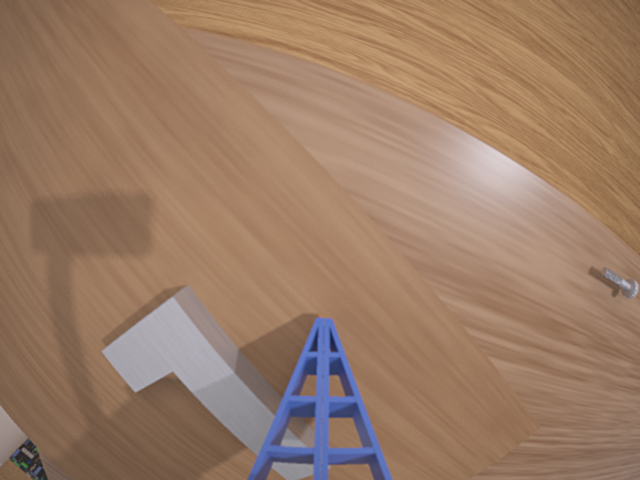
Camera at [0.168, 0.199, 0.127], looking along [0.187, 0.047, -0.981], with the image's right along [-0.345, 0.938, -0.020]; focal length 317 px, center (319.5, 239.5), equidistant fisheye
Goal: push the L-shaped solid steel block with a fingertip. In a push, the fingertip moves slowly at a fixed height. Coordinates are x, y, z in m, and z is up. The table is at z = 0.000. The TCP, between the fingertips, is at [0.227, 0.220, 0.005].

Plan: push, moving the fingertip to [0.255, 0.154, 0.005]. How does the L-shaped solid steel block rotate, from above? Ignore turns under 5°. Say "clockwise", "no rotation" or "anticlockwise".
anticlockwise
